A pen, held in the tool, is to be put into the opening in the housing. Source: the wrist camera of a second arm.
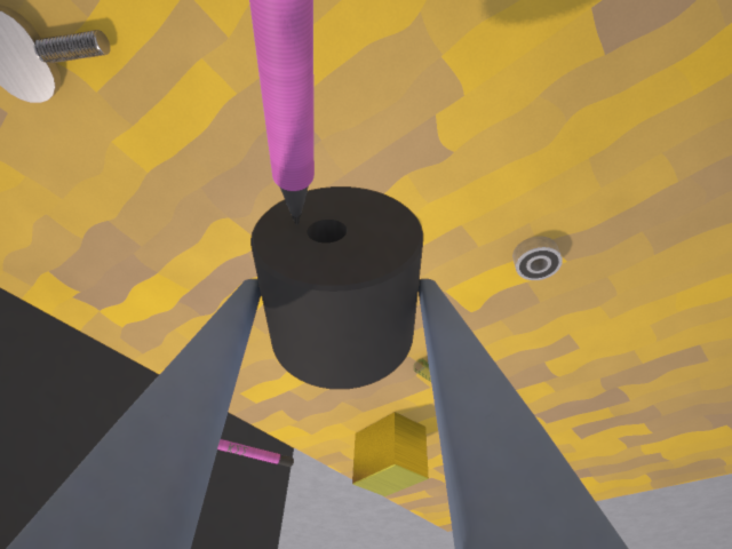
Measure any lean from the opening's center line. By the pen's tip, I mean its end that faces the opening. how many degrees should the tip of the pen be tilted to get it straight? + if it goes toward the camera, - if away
+21.5°
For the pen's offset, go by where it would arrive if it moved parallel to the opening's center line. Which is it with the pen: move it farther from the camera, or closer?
Move it closer to the camera, 3.2 mm.
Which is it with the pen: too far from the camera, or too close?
Too far from the camera, 3.2 mm.
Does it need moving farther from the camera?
No.
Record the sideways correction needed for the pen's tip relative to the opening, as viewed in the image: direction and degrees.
Right, 2.5°
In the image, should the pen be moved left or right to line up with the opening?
Right
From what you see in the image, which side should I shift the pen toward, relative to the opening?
The right
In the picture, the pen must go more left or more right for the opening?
More right
